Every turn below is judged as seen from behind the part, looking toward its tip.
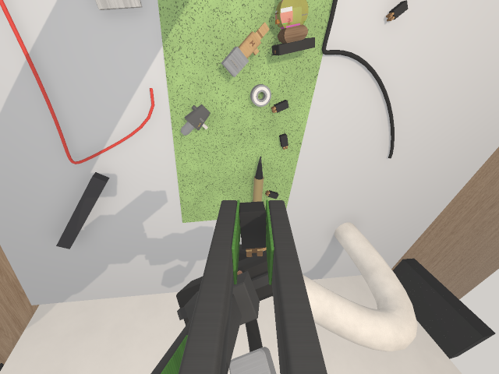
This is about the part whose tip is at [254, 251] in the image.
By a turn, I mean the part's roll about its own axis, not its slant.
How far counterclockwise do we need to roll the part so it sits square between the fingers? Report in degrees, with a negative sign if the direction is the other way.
-4
